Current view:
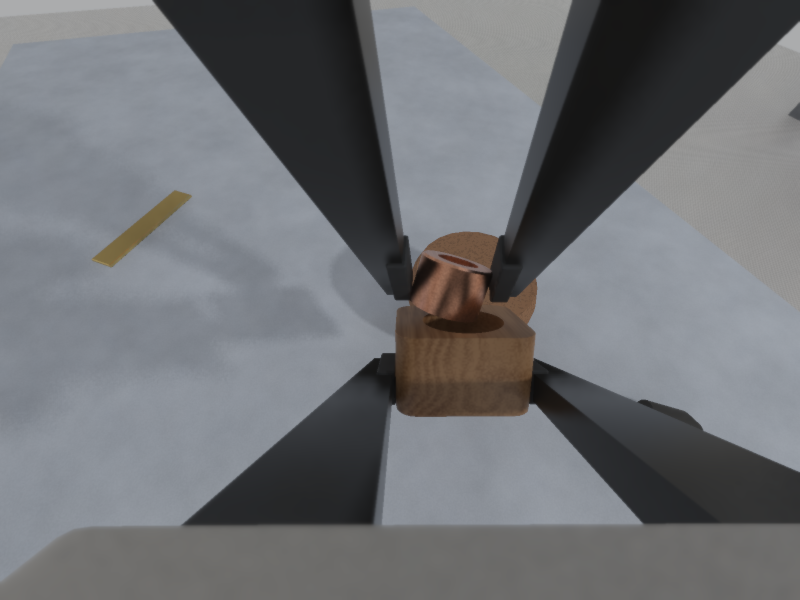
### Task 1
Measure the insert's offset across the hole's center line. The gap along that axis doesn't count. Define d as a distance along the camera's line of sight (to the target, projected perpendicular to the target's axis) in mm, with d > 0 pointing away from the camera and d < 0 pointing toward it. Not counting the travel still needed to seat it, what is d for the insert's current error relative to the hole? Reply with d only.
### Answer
2.8
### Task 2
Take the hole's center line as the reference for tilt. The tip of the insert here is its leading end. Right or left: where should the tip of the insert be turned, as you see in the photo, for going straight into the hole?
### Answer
right
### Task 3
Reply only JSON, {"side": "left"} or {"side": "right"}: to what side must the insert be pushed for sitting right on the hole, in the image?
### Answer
{"side": "right"}
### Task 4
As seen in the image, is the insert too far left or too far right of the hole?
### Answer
Too far left
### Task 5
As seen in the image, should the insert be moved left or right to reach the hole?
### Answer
Right
